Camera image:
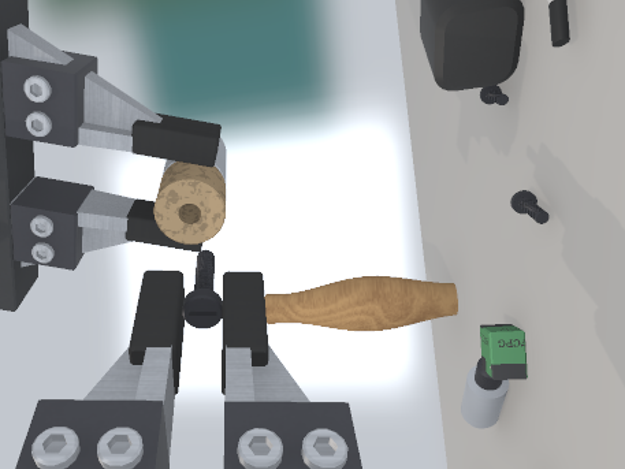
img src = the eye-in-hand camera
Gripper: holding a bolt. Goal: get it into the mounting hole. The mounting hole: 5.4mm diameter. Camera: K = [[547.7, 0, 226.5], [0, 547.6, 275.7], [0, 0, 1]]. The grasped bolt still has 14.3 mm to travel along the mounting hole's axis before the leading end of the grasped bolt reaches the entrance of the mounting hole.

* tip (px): (205, 257)
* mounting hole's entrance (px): (189, 213)
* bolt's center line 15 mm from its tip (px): (203, 294)
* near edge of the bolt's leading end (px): (206, 249)
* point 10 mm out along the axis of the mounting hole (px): (187, 234)
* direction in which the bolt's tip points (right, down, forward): [-0.01, -0.51, 0.86]
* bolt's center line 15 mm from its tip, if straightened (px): (203, 296)
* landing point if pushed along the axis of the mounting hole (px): (207, 226)
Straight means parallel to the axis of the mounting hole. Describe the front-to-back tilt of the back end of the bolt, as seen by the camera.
Leaning toward the camera
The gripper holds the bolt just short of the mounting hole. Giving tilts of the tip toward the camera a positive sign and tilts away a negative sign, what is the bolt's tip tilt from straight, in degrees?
-2°
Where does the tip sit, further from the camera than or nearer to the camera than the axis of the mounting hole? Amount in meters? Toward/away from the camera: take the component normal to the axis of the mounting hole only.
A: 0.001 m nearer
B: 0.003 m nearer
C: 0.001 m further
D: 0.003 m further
D
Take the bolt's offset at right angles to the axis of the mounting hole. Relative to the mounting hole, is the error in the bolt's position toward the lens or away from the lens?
Away from the lens
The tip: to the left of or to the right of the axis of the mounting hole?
right
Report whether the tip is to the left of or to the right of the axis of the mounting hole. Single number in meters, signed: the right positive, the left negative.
0.005
